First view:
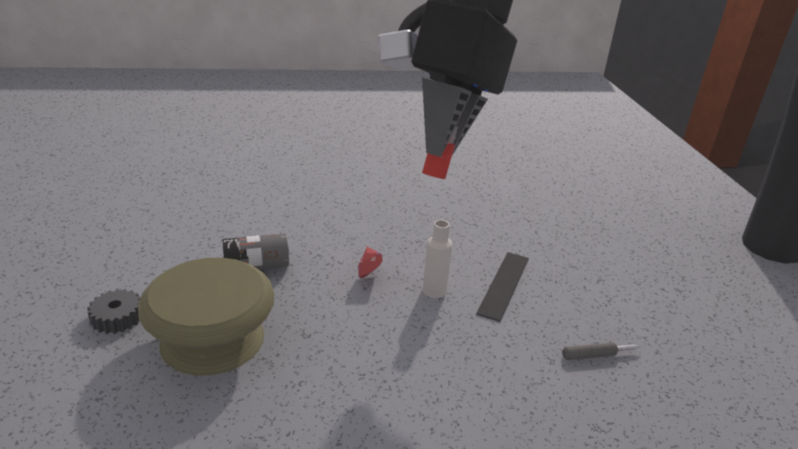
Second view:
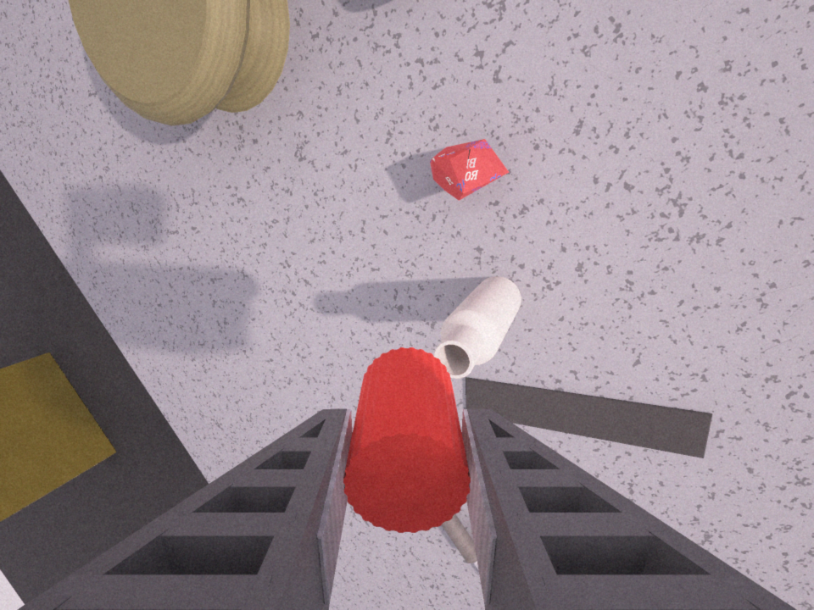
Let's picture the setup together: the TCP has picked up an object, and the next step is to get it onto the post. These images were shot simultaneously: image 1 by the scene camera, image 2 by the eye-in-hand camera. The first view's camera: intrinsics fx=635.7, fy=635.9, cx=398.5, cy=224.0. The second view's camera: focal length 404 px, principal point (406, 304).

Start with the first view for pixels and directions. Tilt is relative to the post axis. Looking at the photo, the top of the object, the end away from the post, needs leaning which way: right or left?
left
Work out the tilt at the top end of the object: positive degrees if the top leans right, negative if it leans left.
+9°
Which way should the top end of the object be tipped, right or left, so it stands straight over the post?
It should be tipped left.
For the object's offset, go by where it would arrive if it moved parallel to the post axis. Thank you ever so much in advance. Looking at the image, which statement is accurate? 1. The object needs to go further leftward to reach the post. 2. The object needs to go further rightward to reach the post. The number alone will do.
2
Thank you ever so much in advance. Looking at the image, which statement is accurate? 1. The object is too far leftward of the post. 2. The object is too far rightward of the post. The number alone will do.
1
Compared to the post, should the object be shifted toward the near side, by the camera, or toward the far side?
Toward the near side, 6 mm.
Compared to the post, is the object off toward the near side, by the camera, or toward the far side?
Toward the far side, 6 mm.
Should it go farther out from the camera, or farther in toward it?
Farther in toward the camera, 6 mm.
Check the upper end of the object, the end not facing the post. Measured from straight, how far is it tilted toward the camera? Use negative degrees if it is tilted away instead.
-22°
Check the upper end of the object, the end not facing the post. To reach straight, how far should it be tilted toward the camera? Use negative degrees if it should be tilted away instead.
22°
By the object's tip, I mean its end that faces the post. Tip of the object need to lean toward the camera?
No
